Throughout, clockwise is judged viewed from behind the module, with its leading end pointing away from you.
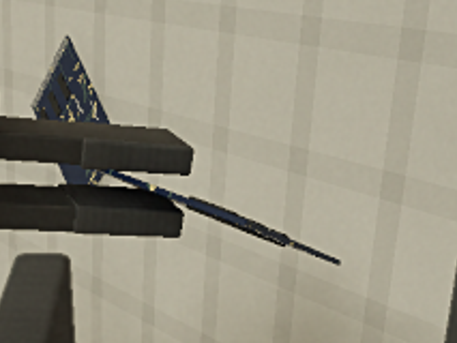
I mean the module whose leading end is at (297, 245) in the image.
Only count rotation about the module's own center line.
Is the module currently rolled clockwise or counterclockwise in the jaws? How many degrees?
20° counterclockwise
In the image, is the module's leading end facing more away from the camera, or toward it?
Toward
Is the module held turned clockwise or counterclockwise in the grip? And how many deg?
20° counterclockwise
